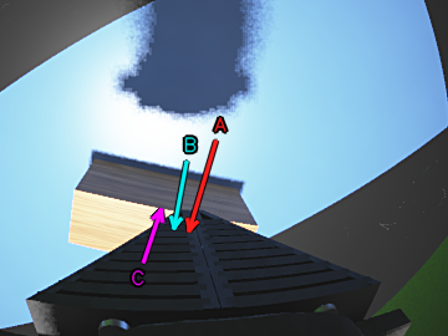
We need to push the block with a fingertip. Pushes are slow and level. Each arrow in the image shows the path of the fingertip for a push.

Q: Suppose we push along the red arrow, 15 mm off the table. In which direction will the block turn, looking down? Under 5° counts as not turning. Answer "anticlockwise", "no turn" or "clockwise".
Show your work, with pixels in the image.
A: The push goes from [215, 141] to [189, 230].
In the image, it goes mostly down.
The center of mass is at [162, 214]. Projected to the push's height, it's at [162, 203].
The push's line passes right of the center of mass.
Pushing down, right of the center of mass, turns it clockwise.
Answer: clockwise
